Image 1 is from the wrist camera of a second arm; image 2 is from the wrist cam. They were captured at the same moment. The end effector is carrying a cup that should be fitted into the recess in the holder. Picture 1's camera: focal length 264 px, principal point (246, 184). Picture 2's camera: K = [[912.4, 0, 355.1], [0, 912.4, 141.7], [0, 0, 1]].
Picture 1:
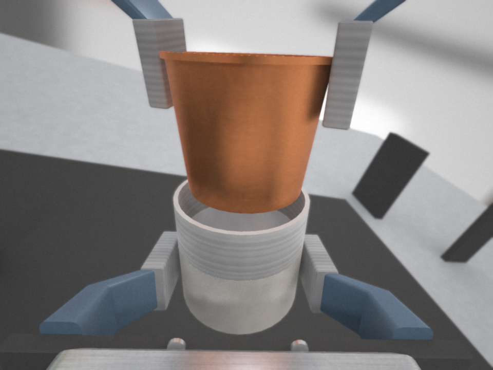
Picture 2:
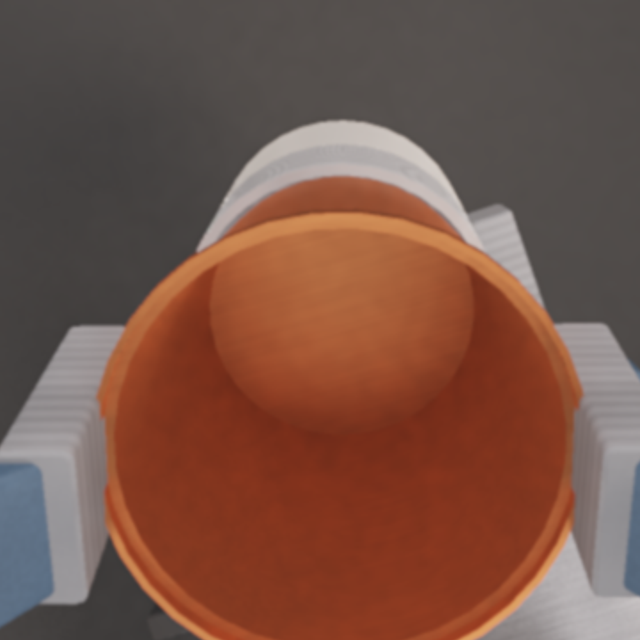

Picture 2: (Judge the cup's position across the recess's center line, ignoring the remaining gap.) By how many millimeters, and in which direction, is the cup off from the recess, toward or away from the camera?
3.7 mm toward the camera
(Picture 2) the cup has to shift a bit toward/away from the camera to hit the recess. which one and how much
away, 3.7 mm
